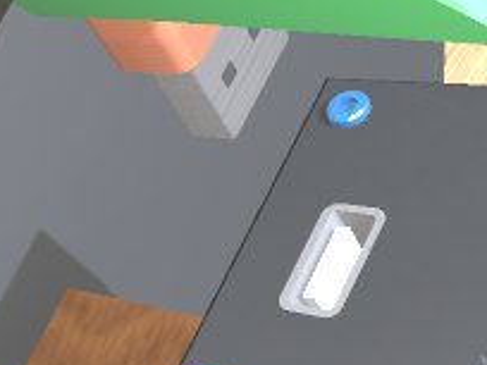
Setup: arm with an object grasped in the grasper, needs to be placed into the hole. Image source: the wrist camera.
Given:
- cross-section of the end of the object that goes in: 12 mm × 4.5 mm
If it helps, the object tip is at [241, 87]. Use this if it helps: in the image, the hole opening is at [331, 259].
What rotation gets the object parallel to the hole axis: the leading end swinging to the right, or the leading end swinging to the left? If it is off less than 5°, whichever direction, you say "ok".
ok
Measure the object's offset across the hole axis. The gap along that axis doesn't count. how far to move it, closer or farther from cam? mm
farther, 1.9 mm
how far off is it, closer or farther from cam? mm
closer, 1.9 mm
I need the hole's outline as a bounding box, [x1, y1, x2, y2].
[285, 209, 378, 311]
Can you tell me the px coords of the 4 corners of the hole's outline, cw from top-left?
[332, 209], [378, 215], [331, 311], [285, 302]
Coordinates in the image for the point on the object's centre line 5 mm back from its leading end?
[222, 54]
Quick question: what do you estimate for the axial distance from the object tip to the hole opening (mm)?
33.2
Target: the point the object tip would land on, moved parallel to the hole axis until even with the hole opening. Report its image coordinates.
[349, 266]
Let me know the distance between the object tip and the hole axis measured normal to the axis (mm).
2.3
